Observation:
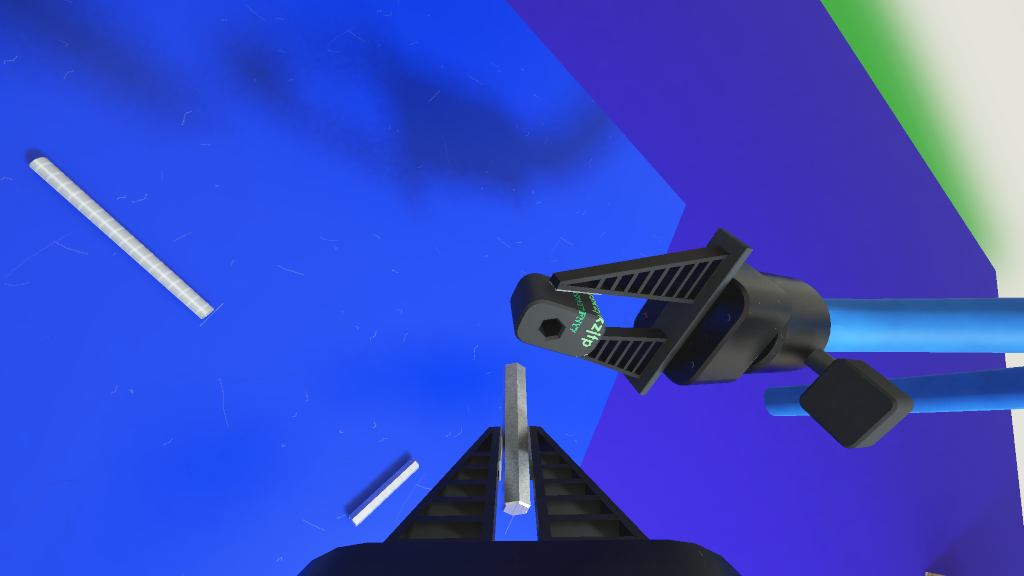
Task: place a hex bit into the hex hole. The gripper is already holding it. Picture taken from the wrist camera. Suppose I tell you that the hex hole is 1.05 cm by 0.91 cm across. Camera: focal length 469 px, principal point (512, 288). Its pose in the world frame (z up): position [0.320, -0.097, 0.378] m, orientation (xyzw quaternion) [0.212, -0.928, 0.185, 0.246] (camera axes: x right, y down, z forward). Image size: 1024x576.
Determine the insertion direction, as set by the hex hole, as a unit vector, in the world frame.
[0.00, -0.79, -0.61]
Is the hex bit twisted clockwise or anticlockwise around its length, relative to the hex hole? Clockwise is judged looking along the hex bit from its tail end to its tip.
anticlockwise
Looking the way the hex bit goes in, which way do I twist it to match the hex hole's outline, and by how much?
Clockwise, 10°
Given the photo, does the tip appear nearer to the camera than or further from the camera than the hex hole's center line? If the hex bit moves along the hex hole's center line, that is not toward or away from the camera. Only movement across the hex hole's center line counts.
further
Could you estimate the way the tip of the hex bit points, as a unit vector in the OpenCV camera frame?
[-0.01, -0.64, 0.77]
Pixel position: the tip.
(514, 368)
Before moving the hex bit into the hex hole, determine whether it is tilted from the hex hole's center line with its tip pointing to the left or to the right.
right
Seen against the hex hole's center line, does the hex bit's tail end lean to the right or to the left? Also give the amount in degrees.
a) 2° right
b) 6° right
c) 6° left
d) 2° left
c
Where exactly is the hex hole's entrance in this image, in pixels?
(550, 329)
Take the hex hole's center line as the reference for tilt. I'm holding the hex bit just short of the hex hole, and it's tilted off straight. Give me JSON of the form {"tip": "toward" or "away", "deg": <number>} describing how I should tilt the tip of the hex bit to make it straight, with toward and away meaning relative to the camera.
{"tip": "away", "deg": 7}
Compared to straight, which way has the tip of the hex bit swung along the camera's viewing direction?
Toward the camera
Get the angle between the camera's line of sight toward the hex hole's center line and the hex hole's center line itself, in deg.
38
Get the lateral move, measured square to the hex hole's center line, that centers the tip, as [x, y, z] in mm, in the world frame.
[-5.0, -12.5, 16.4]
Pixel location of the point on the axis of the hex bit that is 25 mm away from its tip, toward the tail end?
(514, 419)
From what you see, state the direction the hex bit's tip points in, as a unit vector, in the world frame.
[0.02, -0.88, -0.48]
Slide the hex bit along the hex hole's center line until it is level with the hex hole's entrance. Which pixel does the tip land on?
(512, 355)
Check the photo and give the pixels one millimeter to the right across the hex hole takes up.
2.3
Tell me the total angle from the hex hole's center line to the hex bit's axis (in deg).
9
